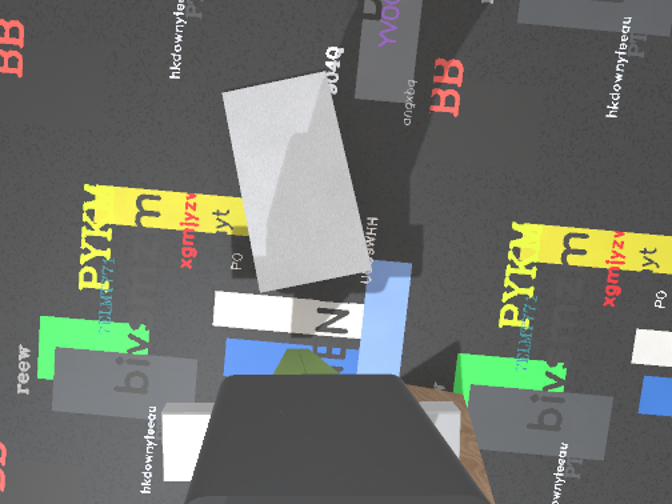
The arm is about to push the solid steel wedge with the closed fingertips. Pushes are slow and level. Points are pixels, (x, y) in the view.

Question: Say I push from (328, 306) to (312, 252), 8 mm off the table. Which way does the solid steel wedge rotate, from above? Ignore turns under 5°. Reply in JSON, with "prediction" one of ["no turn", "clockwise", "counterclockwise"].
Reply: {"prediction": "no turn"}
